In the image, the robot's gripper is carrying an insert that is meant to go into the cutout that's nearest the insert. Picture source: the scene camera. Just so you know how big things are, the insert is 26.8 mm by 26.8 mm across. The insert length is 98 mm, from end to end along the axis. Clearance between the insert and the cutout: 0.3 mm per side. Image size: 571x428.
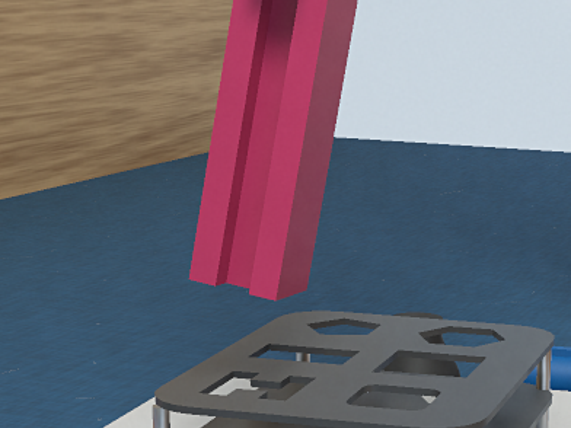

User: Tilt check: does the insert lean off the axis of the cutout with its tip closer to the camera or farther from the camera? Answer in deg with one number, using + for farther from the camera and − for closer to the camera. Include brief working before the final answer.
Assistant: If it were straight, the insert would be seen about 78° from end-on
It's seen about 80° from end-on
Its back end leans 80 - 78 = 2° farther from the camera, so its tip points closer to the camera
So: -2
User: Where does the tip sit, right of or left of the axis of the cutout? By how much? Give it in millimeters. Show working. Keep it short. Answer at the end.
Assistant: Tip at (249, 285), cutout at (258, 385)
Gap along the axis ≈ 31.9 mm
Pushed straight in, it lands at (251, 389)
Its miss has a component of 7.6 px left
Scale that way ≈ 3.35 px/mm
Offset = 7.6 / 3.35 = 2.3 mm
So: Left, 2.3 mm
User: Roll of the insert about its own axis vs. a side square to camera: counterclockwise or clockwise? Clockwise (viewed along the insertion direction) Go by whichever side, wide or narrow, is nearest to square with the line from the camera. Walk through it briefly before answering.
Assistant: Across its tip, its midline runs from (207, 274) to (291, 295)
Square to the camera, that would run from (203, 276) to (294, 293)
So it's rolled about 20° clockwise
So: Clockwise
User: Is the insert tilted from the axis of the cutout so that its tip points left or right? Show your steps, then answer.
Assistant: Tip at (249, 285)
50 mm back along its center line: (277, 116)
If it were straight, that would be at (245, 113)
The difference has a component of 31.7 px right
At about 3.52 px/mm, that's 31.7 / 3.52 = 9.0 mm
Its back end leans asin(9.0 / 50) = 10° that way, so its tip points left
So: Left
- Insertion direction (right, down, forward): [-0.03, 0.96, 0.28]
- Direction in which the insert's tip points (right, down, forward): [-0.20, 0.95, 0.23]
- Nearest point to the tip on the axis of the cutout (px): (256, 282)
